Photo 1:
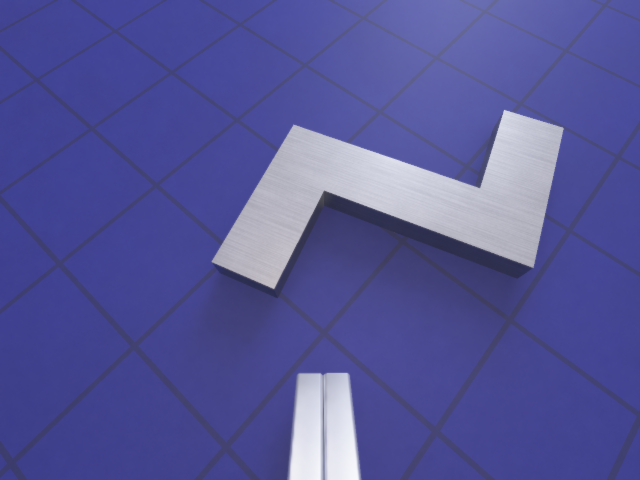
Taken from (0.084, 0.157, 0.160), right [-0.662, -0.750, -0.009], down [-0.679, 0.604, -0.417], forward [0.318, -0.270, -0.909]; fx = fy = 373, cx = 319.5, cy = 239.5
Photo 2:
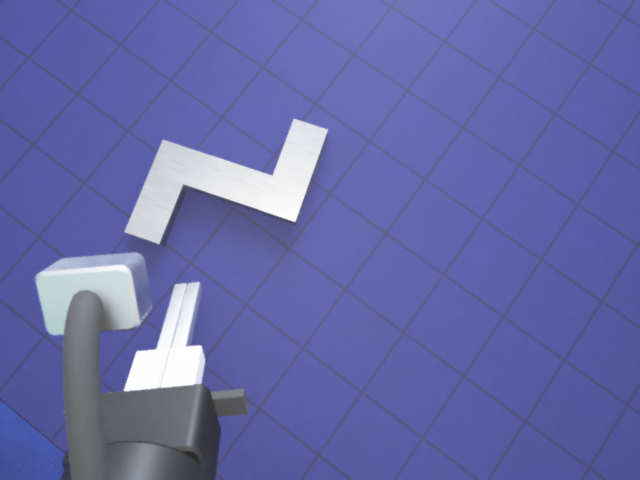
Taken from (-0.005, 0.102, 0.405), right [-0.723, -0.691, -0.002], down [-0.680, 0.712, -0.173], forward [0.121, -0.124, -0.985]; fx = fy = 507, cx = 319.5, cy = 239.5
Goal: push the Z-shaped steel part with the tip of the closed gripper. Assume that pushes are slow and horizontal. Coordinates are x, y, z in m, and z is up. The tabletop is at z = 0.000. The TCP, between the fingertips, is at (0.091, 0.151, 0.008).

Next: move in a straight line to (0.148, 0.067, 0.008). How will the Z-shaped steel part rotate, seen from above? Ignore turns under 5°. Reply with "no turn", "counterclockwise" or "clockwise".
clockwise

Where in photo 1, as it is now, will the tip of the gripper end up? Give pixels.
(374, 170)

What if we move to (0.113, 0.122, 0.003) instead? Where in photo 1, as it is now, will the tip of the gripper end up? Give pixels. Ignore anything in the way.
(338, 297)
